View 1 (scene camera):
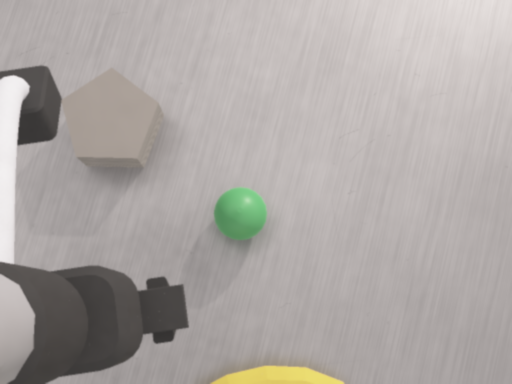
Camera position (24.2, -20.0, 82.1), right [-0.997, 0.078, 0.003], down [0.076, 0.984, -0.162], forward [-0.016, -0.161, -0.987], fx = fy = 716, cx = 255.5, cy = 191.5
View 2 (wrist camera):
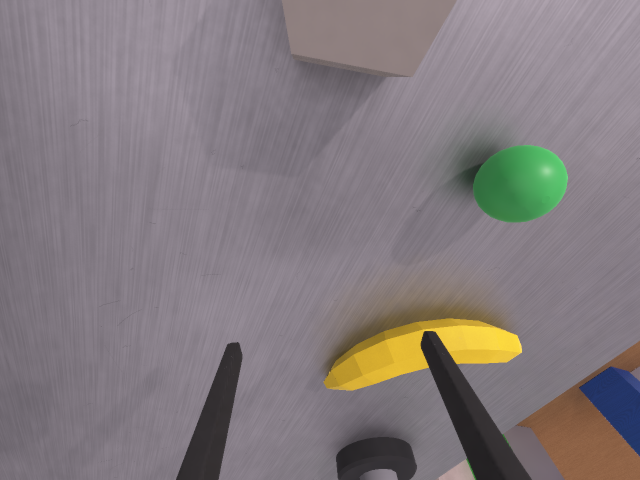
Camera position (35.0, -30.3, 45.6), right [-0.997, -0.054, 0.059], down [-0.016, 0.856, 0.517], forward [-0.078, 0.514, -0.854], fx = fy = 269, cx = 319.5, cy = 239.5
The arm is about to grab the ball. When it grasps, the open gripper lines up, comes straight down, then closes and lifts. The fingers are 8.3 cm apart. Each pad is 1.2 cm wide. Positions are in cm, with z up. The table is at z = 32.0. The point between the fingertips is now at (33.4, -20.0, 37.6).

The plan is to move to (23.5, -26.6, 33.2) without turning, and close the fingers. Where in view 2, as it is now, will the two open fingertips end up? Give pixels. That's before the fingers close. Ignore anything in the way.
(449, 182) and (609, 177)

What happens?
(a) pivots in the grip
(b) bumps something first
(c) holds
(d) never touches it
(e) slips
c

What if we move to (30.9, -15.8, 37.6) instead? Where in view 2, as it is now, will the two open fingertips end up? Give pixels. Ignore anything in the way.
(295, 398) and (446, 388)

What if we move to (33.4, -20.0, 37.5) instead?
(241, 346) and (420, 336)
